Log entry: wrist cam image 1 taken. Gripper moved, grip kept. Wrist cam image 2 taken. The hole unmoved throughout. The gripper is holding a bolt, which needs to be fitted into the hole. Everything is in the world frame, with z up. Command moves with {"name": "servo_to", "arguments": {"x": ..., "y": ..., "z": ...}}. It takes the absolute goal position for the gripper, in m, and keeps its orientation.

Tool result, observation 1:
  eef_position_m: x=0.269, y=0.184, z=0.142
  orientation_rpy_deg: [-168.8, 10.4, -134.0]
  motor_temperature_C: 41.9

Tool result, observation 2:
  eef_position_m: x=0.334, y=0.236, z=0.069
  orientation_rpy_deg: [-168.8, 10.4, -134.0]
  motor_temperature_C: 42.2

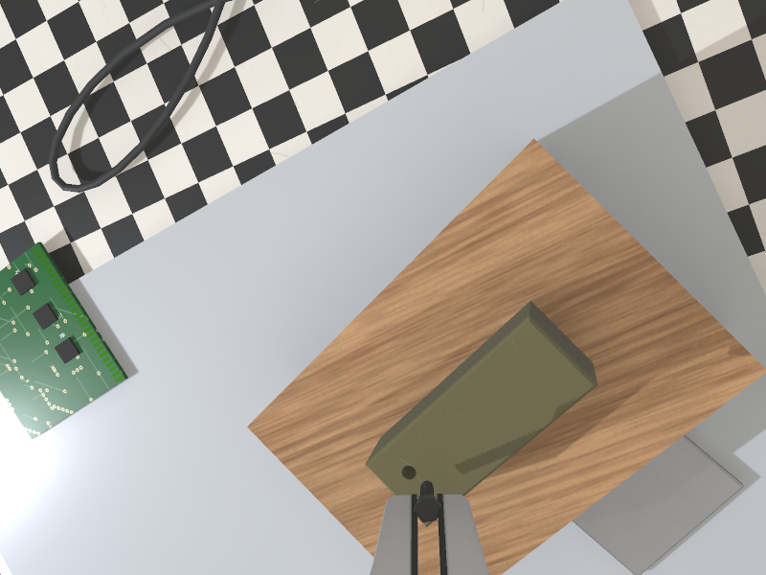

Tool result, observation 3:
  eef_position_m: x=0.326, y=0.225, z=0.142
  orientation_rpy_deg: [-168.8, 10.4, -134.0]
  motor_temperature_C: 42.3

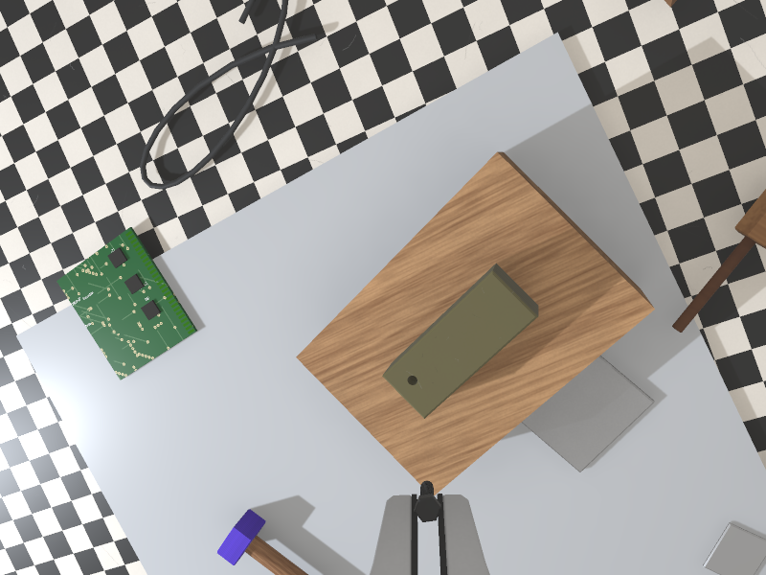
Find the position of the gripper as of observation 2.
x=0.334, y=0.236, z=0.069

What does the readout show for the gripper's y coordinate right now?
0.225
